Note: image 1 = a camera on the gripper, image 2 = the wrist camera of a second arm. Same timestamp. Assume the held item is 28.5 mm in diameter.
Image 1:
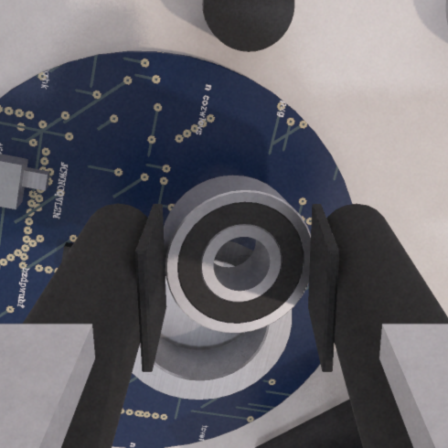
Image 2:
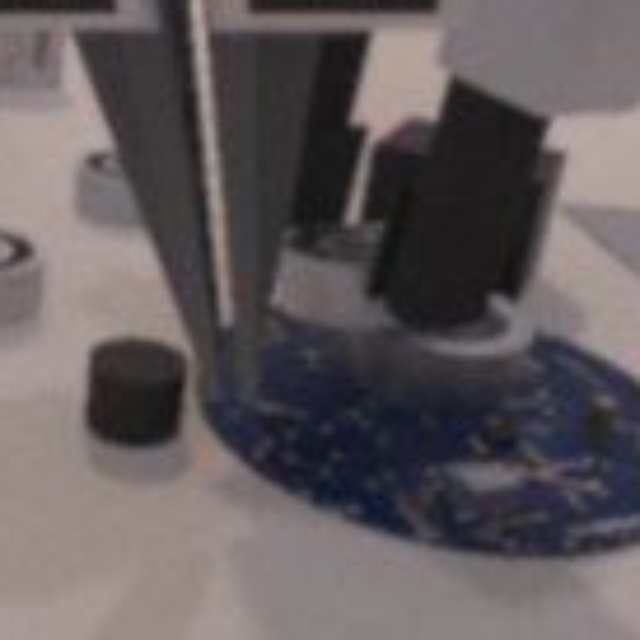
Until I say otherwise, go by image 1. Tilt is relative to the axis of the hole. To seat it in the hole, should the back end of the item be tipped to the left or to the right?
left
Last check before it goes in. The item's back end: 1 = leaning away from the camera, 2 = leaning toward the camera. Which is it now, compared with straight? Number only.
2
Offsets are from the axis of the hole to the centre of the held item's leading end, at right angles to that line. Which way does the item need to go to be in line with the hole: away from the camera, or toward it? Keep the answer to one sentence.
It needs to go away from the camera.
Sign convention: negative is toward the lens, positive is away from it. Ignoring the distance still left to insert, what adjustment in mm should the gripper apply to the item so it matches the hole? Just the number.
19.1
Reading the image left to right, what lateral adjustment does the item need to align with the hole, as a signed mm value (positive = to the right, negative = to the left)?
-7.4 mm
